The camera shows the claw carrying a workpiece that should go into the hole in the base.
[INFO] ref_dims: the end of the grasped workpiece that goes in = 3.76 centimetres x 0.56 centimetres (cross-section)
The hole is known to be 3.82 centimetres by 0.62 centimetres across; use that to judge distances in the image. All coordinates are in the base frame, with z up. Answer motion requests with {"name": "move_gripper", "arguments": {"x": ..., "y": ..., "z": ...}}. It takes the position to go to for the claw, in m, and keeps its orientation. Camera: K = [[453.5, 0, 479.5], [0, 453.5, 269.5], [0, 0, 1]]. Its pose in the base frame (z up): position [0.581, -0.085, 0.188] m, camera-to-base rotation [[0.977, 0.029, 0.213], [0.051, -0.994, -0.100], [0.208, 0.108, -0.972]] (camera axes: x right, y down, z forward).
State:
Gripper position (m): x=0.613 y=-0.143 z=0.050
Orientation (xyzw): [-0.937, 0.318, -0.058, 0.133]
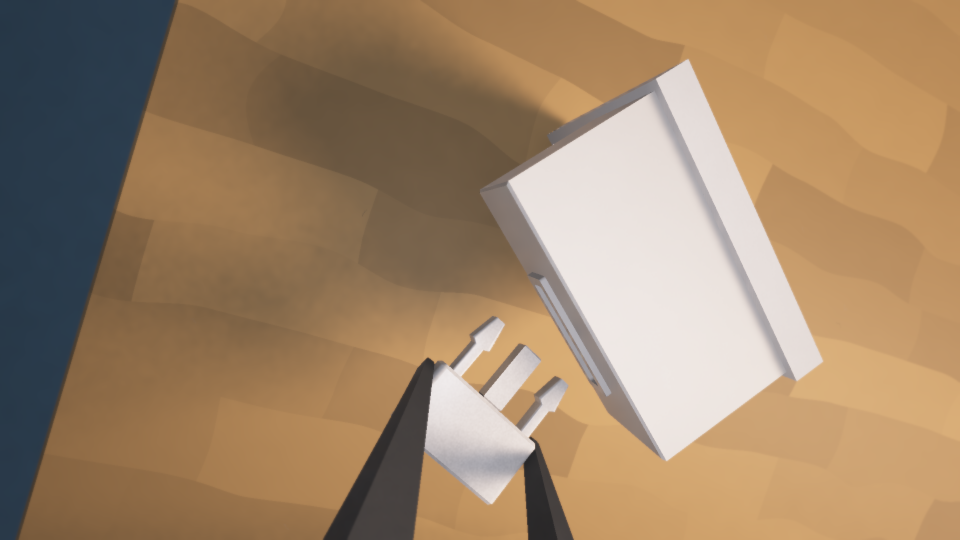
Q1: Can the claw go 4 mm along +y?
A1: {"name": "move_gripper", "arguments": {"x": 0.613, "y": -0.139, "z": 0.050}}
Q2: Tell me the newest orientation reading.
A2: [-0.937, 0.318, -0.058, 0.133]
